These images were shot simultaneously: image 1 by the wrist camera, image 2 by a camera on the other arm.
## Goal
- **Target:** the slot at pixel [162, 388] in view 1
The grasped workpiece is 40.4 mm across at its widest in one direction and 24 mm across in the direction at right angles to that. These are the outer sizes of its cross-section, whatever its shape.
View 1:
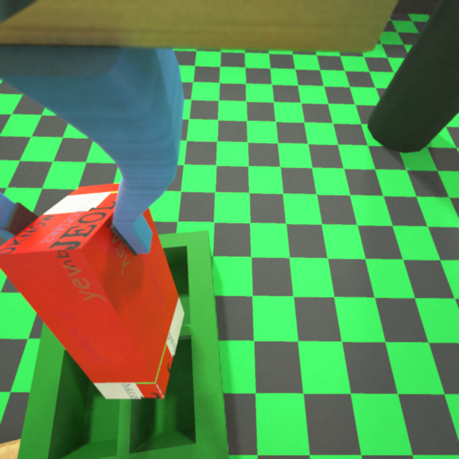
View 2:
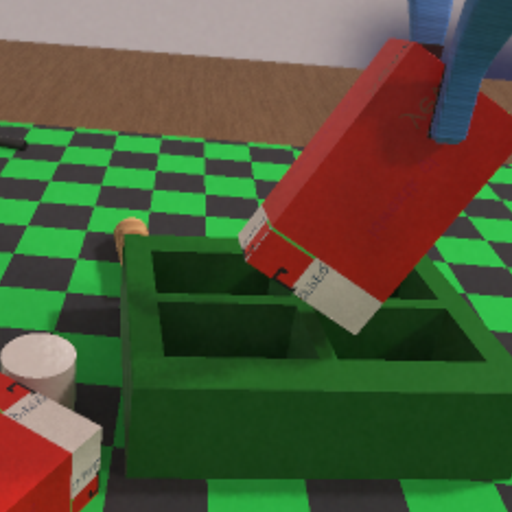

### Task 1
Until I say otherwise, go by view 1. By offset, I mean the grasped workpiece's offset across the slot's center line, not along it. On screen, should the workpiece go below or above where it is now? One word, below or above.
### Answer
below

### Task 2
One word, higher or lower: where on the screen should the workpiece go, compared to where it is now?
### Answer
lower

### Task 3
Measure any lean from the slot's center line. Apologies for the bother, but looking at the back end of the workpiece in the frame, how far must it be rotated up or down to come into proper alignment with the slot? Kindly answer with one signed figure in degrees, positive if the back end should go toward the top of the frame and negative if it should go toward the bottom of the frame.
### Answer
-30°

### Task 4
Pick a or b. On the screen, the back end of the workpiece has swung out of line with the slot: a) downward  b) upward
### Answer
b

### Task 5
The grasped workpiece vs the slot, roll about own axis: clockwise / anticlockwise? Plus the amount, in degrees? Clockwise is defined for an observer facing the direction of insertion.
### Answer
clockwise, 8°

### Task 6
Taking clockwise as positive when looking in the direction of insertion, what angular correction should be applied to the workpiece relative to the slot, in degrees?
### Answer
-8°

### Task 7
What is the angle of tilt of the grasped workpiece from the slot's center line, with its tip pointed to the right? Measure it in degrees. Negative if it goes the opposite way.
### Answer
+8

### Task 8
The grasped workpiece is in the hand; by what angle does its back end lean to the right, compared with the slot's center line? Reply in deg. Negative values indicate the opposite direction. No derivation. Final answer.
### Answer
-8

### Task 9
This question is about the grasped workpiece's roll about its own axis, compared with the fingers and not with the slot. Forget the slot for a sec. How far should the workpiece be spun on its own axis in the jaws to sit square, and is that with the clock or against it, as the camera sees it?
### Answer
4 degrees against the clock

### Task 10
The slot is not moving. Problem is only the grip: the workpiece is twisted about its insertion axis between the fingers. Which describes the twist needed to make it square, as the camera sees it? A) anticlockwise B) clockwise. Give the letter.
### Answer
A
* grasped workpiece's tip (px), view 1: [150, 350]
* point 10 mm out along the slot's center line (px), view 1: [158, 391]
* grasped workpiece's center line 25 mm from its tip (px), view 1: [132, 315]
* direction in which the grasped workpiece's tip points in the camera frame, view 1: [0.12, 0.83, 0.54]
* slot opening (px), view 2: [234, 328]
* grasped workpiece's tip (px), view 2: [294, 283]
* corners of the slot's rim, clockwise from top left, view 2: [157, 301], [296, 305], [320, 359], [164, 356]
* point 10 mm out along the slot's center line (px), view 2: [238, 301]
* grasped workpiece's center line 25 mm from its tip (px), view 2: [346, 219]
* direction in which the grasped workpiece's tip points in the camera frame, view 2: [-0.57, 0.78, 0.25]
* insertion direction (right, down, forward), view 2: [-0.07, 0.90, 0.44]
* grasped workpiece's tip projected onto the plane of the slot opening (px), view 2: [286, 325]
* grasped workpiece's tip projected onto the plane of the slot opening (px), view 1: [157, 351]

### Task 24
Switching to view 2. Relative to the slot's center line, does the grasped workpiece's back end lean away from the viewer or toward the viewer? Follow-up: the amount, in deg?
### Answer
away, 15°
